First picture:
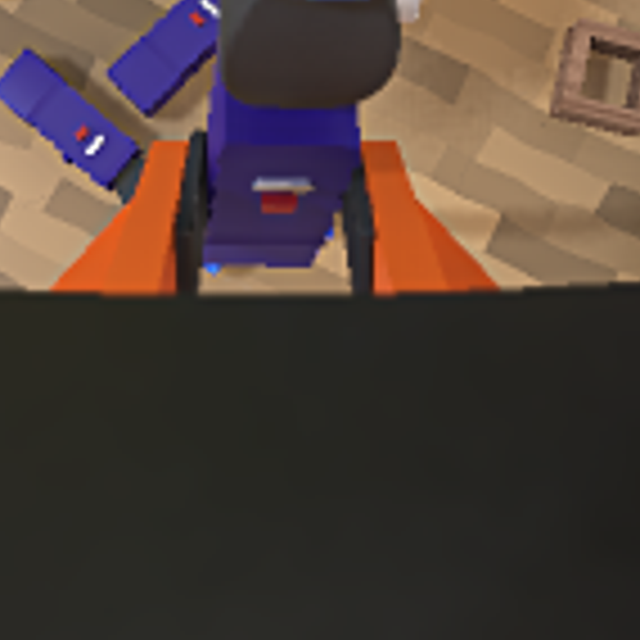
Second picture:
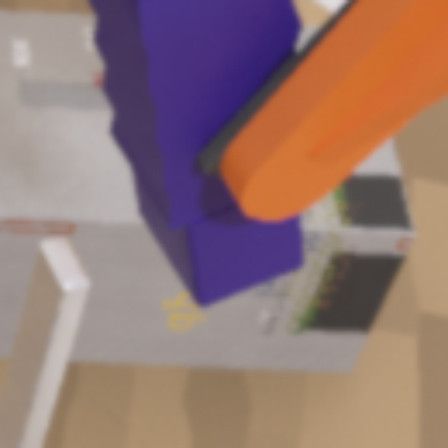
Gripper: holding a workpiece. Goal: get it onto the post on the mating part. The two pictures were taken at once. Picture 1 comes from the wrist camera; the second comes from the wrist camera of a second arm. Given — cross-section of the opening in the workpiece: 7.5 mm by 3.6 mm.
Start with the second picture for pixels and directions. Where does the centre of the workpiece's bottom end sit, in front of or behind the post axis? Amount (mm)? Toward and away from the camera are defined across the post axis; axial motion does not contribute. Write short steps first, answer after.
Bottom at (220, 238), post at (66, 258)
Gap along the axis ≈ 12.4 mm
Pushed straight on, it lands at (191, 316)
Its miss has a component of 20.3 px toward the viewer
Scale that way ≈ 6.99 px/mm
Offset = 20.3 / 6.99 = 2.9 mm
So: In front, 2.9 mm
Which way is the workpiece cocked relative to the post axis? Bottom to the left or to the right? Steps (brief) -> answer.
Bottom at (220, 238)
30 mm back along its center line: (191, 17)
If it were straight, that would be at (302, 12)
The difference has a component of 104.5 px to the left
At about 11.44 px/mm, that's 104.5 / 11.44 = 9.1 mm
Its top leans asin(9.1 / 30) = 18° that way, so its bottom points to the right
So: Right
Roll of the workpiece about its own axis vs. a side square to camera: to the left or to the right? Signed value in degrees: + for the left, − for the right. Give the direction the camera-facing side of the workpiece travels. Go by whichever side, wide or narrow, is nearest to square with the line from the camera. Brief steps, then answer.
Across its bottom, its midline runs from (166, 260) to (273, 216)
Square to the camera, that would run from (162, 246) to (278, 229)
So it's rolled about 19° to the right
So: -19
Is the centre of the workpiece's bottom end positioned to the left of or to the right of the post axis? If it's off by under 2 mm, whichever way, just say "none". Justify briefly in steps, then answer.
Bottom at (220, 238), post at (66, 258)
Gap along the axis ≈ 12.4 mm
Pushed straight on, it lands at (191, 316)
Its miss has a component of 137.1 px to the right
Scale that way ≈ 9.56 px/mm
Offset = 137.1 / 9.56 = 14.3 mm
So: Right
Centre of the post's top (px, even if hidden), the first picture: (331, 162)
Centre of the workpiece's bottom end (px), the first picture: (254, 226)
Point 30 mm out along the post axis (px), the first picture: (343, 135)
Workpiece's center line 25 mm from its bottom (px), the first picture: (274, 148)
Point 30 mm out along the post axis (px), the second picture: (124, 50)
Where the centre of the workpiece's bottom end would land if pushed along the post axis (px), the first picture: (256, 231)
